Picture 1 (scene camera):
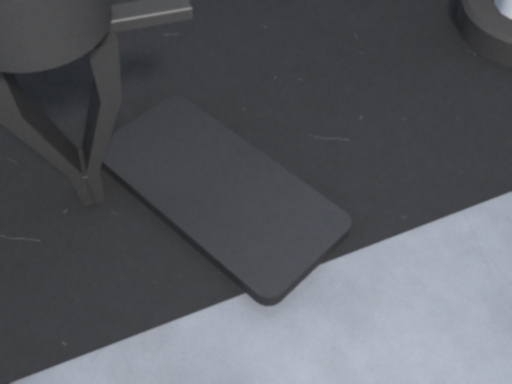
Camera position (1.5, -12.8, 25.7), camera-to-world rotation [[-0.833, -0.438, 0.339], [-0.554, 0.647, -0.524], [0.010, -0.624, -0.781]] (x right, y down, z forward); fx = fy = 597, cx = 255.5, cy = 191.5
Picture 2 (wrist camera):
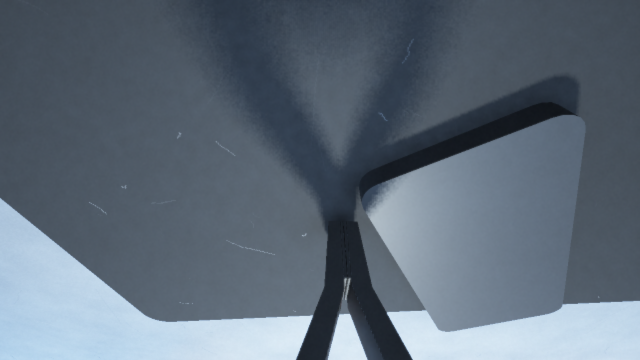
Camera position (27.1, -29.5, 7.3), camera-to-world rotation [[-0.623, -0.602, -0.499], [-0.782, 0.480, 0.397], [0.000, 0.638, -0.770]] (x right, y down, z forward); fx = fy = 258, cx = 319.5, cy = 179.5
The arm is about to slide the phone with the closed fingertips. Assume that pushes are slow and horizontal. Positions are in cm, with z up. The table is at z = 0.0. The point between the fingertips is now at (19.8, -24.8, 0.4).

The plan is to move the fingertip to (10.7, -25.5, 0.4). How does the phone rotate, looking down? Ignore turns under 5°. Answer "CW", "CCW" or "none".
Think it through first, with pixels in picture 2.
The push goes from (341, 234) to (442, 307).
In picture 2, it goes mostly right.
The center of mass is at (479, 259).
The push's line passes below the center of mass.
Pushing right, below the center of mass, turns it counterclockwise.
Answer: CCW
